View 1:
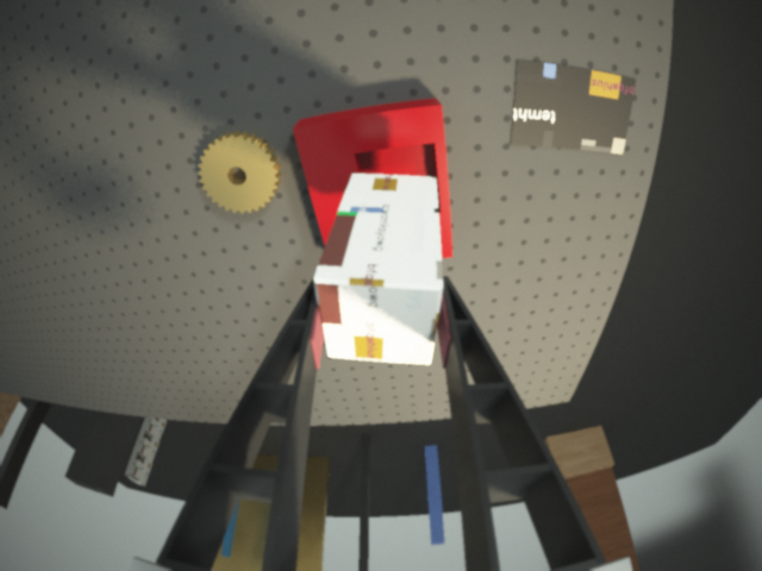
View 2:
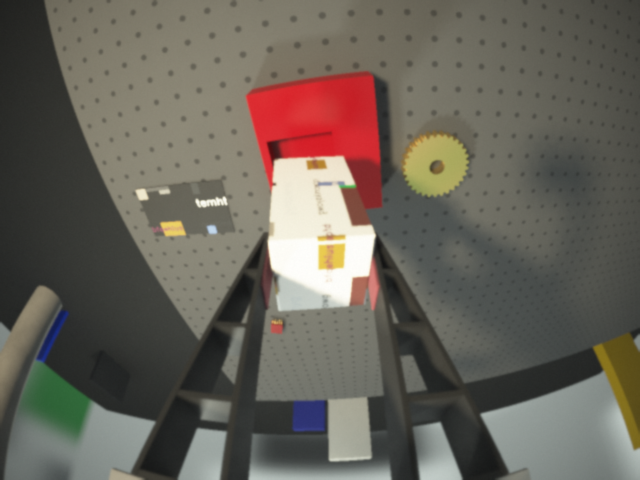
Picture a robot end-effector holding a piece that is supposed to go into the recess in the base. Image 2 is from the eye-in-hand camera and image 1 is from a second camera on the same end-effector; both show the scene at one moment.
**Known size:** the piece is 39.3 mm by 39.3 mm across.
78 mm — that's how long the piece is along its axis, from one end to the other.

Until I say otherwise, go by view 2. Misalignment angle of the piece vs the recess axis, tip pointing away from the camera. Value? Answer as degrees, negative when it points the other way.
3
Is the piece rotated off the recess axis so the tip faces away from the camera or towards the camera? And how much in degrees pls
Away, 3 deg
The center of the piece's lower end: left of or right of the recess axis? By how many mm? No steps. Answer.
Right, 4.4 mm
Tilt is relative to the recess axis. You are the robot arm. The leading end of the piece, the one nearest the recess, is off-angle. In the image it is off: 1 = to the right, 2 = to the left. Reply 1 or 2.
2
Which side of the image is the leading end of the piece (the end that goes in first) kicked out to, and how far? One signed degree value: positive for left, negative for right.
5°
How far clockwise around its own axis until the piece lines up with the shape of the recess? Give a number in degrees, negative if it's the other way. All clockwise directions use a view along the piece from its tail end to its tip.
-9
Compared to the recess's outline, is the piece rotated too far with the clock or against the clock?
with
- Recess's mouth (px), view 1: [399, 183]
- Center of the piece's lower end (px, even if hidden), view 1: [393, 209]
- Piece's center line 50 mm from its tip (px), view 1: [384, 274]
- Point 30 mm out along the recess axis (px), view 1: [402, 208]
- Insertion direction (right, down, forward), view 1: [0.00, -0.64, 0.77]
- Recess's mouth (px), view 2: [304, 165]
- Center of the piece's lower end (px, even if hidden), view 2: [309, 187]
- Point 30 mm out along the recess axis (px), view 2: [302, 187]
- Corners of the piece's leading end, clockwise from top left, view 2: [276, 160], [341, 157], [339, 211], [281, 214]
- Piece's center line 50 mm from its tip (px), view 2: [316, 236]
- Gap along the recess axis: 31.0 mm
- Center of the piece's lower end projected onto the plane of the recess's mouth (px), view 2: [310, 164]
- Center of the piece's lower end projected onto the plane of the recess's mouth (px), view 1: [391, 184]
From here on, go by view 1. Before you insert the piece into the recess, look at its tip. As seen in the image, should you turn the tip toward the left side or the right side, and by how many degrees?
The left side, 6 degrees
